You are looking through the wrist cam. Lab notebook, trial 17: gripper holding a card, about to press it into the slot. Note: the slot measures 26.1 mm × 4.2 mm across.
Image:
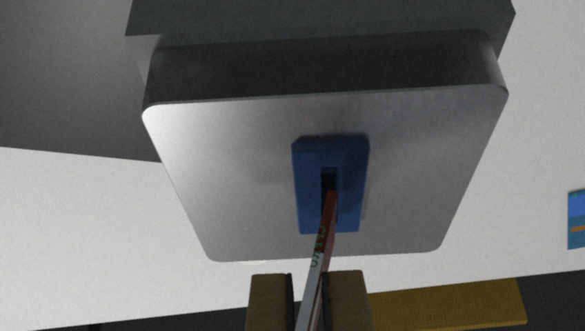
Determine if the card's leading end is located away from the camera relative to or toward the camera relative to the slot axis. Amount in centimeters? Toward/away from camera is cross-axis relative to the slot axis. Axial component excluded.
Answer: Away, 0.11 cm
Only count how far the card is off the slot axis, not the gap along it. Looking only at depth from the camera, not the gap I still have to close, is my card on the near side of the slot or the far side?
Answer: It's on the far side.
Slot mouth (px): (329,197)
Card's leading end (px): (331,217)
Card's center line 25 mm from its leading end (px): (307,323)
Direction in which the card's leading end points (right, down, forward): [0.23, -0.81, 0.54]
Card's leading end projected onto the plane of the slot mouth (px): (330,200)
